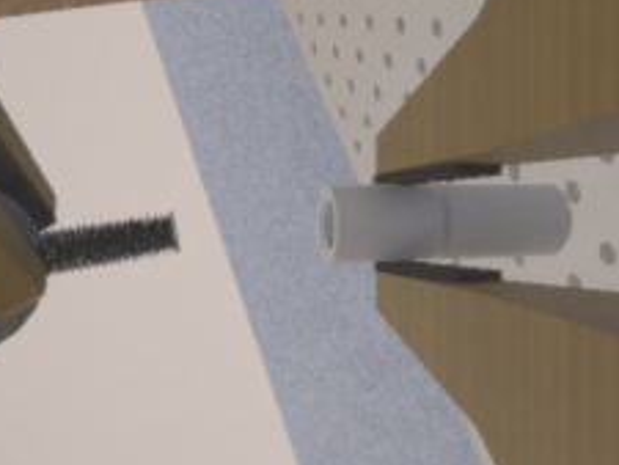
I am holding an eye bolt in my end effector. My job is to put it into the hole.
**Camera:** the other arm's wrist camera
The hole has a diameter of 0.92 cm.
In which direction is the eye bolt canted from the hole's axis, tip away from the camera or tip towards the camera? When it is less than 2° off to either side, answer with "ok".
towards
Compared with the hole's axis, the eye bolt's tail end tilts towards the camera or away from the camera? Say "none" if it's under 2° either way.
away
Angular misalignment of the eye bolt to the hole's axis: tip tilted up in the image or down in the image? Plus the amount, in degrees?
up, 8°
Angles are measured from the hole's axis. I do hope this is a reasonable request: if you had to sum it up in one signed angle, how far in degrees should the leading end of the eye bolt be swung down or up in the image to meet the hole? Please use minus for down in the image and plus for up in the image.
-8°
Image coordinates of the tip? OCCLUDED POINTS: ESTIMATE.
(176, 231)
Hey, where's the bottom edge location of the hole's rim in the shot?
(327, 249)
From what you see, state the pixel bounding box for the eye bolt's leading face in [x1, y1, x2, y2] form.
[173, 209, 180, 253]
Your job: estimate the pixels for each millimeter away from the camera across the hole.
1.4
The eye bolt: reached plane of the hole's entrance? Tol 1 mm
no
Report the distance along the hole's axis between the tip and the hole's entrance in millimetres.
26.5 mm
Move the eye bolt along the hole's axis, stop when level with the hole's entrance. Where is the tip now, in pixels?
(324, 228)
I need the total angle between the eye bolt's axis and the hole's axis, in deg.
10°
